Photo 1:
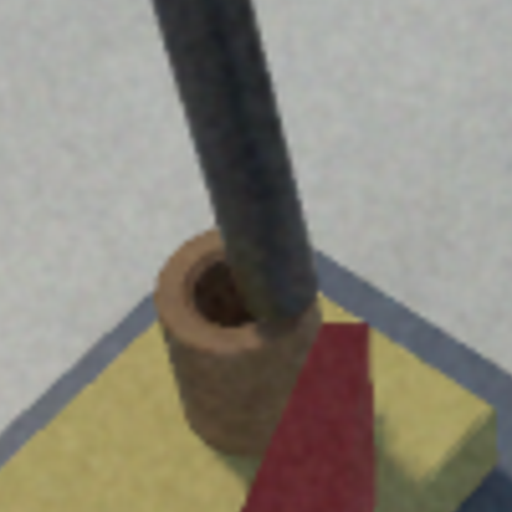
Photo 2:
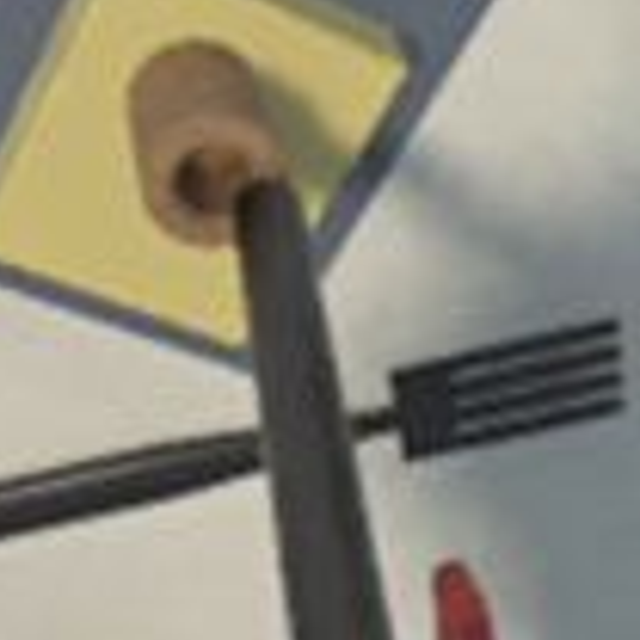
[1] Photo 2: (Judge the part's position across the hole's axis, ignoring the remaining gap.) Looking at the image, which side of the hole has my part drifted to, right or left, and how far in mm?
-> Right, 5.1 mm
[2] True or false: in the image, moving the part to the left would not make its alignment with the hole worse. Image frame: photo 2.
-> True
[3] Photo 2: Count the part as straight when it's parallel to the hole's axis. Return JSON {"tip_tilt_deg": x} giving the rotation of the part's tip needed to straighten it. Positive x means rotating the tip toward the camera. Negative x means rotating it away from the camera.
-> {"tip_tilt_deg": 2}
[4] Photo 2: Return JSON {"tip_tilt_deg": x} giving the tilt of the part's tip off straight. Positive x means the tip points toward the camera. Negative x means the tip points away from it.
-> {"tip_tilt_deg": -2}
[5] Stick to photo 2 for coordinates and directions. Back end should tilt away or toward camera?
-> away
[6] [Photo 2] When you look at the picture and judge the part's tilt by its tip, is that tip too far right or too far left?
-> The tip is too far right.
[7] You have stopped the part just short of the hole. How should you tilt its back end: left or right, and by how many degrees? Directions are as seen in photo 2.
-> Right, 3°
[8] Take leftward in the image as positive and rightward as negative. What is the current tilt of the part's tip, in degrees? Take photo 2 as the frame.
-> -3°
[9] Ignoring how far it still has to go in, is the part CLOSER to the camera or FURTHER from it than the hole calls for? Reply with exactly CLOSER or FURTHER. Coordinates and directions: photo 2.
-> FURTHER
